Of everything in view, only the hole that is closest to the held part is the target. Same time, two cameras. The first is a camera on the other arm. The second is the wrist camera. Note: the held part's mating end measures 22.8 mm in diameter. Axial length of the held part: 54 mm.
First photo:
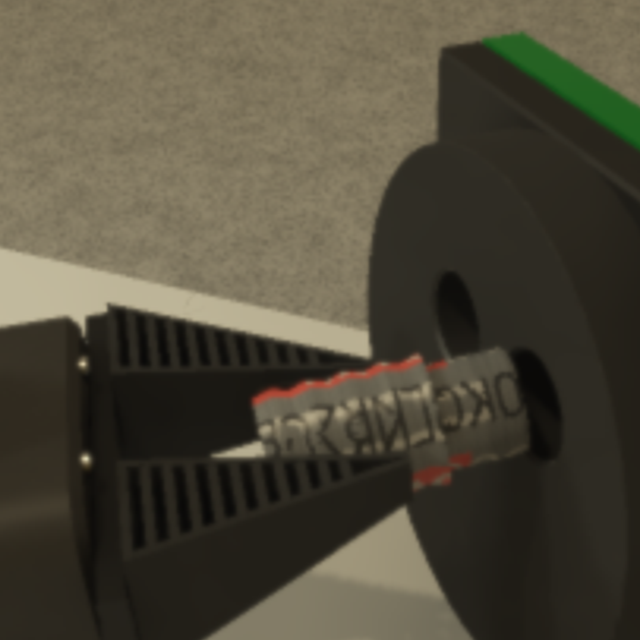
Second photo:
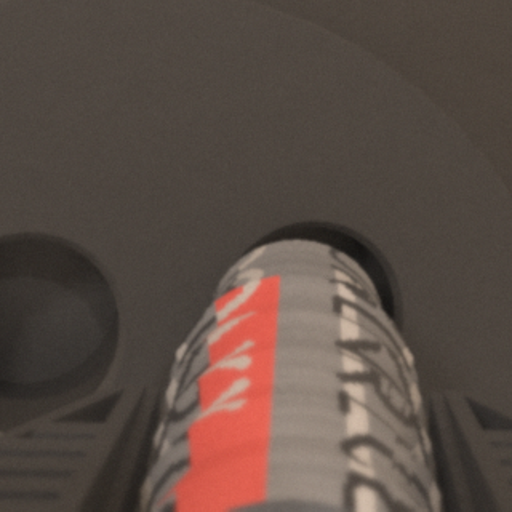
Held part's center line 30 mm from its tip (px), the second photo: (292, 465)

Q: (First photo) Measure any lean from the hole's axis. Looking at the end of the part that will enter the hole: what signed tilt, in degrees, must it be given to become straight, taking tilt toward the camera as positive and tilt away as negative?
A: -15°

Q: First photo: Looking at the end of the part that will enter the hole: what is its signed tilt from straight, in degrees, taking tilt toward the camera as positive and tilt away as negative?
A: 15°

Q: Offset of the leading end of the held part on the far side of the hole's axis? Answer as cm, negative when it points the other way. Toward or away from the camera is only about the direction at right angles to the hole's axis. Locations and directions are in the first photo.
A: +0.15
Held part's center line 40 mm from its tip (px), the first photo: (329, 443)
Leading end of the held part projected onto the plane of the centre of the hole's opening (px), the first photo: (526, 396)

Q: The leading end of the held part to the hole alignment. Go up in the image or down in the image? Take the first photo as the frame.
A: Down

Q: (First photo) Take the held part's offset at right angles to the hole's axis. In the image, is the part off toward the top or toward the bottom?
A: Top
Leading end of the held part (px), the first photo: (513, 399)
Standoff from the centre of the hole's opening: 0.29 cm
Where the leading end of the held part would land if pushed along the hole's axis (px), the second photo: (291, 314)
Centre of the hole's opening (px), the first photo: (531, 406)
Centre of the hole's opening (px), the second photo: (310, 319)
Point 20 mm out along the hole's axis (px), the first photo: (444, 427)
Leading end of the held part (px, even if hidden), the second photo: (296, 320)
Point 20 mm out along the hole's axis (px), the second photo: (346, 375)

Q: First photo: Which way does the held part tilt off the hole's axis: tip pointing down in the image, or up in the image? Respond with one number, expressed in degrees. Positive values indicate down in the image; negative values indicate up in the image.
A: 0

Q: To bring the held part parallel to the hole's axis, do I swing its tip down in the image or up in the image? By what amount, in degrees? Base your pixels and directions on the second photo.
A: Down, 9°

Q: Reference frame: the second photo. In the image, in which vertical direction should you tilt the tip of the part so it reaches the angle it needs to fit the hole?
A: Down
